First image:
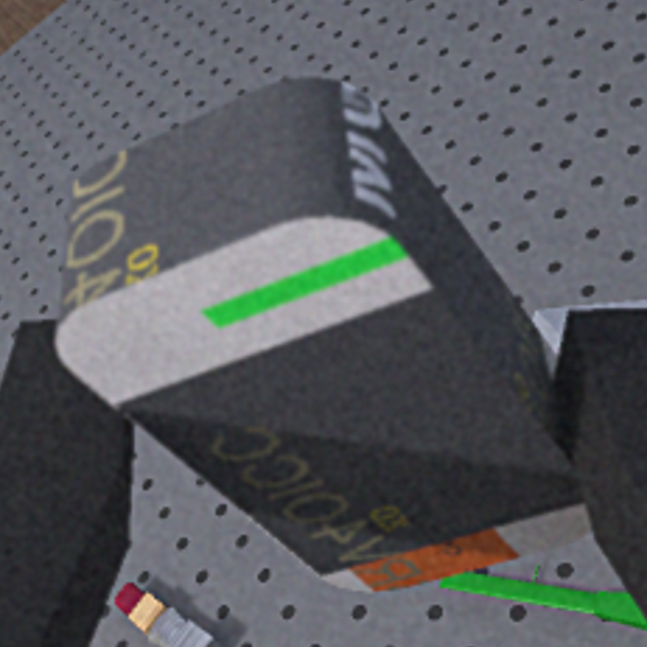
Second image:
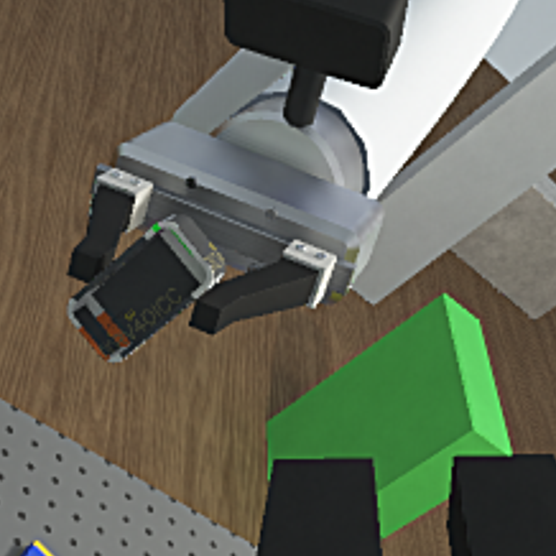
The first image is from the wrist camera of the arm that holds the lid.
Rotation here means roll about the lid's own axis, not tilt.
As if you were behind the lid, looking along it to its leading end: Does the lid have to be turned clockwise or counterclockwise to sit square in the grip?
Clockwise

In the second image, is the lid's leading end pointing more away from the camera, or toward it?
Toward

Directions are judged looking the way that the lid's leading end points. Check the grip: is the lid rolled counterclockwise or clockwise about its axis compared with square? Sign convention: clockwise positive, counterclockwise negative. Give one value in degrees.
-30
